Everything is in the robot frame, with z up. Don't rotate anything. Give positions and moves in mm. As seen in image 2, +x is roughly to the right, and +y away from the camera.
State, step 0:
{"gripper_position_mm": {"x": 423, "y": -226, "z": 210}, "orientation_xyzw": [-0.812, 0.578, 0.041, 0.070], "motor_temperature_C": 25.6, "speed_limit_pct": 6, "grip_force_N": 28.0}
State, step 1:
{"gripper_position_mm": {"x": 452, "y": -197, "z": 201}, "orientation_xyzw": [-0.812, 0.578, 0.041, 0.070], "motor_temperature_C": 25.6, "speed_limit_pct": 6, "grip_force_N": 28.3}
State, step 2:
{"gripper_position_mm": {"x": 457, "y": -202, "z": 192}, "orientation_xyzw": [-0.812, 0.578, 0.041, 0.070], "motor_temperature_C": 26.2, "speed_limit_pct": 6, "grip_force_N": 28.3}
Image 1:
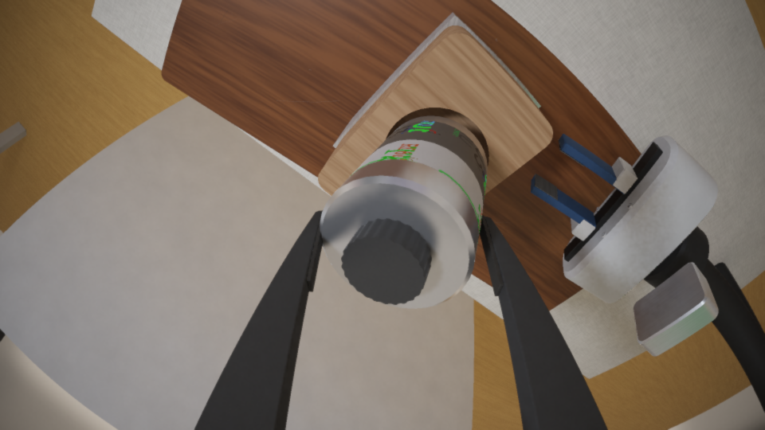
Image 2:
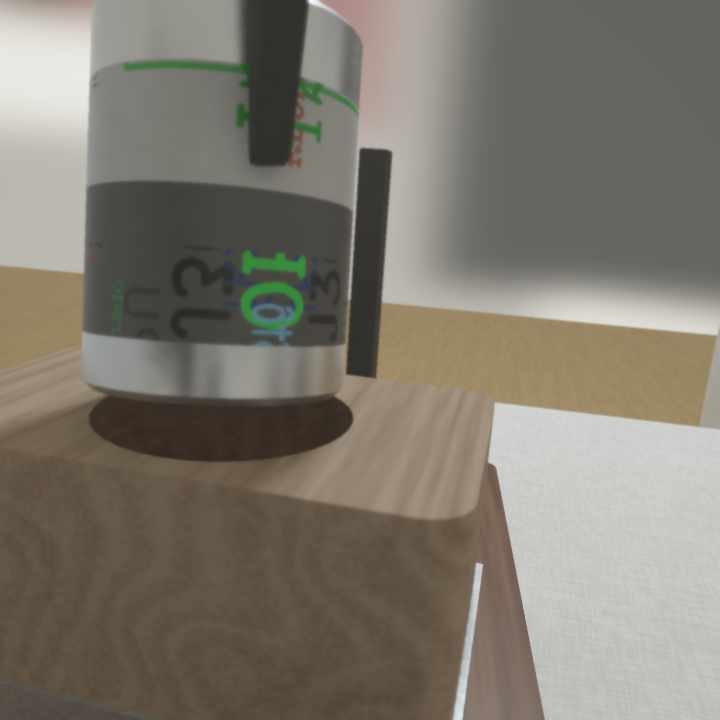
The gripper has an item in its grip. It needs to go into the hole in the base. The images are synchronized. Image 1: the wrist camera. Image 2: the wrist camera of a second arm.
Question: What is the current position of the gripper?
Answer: {"x": 457, "y": -202, "z": 192}
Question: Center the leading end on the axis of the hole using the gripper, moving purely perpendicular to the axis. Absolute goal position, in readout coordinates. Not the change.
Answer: {"x": 459, "y": -201, "z": 192}
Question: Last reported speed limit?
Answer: 6%
